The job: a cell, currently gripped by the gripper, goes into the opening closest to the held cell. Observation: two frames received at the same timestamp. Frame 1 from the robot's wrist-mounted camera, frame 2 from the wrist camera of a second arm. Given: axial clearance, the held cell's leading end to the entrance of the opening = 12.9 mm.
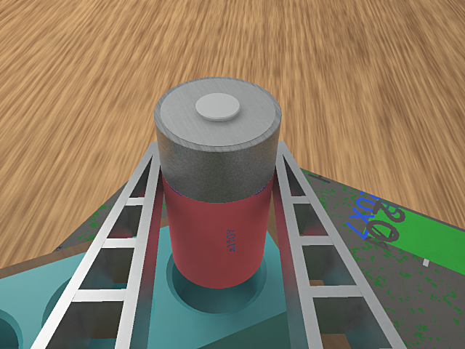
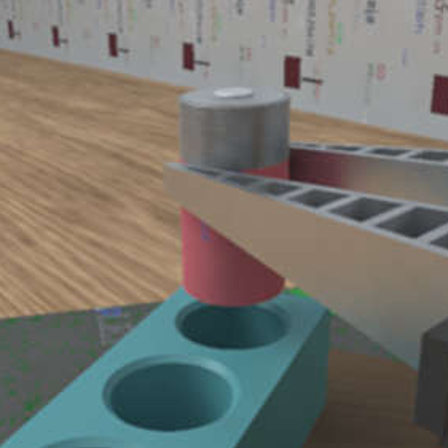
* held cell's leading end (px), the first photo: [218, 248]
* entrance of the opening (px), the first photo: [216, 268]
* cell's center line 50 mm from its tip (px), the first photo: [218, 141]
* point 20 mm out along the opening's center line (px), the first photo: [216, 237]
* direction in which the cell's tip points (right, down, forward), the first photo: [-0.02, 0.72, 0.70]
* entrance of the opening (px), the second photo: [232, 320]
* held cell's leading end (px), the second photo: [233, 284]
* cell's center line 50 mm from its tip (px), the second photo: [233, 132]
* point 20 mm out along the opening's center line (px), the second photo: [232, 264]
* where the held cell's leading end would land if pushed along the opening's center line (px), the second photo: [233, 319]
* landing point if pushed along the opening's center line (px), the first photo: [218, 268]
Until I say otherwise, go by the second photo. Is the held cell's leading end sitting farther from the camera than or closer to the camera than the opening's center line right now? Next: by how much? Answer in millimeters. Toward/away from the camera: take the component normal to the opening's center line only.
farther, 0.6 mm
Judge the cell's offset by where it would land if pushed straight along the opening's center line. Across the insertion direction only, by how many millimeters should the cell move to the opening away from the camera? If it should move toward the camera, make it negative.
-0.6 mm
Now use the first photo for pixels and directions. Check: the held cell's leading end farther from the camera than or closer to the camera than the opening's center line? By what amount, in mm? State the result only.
farther, 0.3 mm
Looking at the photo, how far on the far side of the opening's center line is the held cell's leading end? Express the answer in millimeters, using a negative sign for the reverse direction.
+0.3
